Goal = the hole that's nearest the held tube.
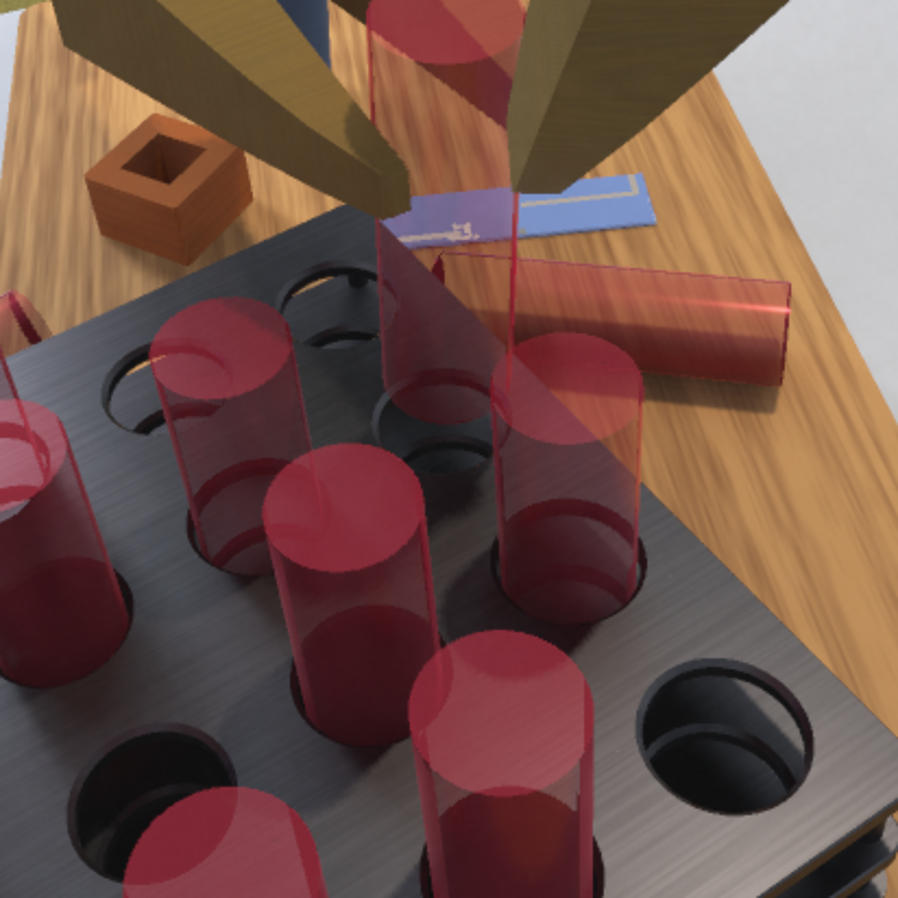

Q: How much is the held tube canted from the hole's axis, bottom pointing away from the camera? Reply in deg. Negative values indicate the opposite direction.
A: 2
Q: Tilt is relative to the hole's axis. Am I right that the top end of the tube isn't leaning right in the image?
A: No
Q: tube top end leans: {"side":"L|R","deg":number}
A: {"side":"R","deg":3}
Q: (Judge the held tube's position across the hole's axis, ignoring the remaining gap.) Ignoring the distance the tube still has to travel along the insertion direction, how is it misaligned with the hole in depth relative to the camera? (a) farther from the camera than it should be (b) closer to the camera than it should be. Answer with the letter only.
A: b
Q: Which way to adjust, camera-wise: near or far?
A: Far.
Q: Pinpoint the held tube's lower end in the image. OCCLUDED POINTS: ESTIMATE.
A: (446, 377)
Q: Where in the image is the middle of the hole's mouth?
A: (442, 419)
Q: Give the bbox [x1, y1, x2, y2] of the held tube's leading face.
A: [389, 335, 504, 422]
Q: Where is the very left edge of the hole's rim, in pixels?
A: (377, 424)
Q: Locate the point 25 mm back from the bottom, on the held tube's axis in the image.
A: (446, 287)
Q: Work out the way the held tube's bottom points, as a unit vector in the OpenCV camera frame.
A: [0.05, 0.72, 0.69]
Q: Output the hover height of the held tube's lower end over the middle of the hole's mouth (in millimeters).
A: 16.2
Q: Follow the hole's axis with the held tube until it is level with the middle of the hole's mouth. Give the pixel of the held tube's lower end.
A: (451, 432)
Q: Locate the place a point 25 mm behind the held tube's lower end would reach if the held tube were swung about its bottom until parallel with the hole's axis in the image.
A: (438, 284)
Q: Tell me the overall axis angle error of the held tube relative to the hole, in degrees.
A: 4
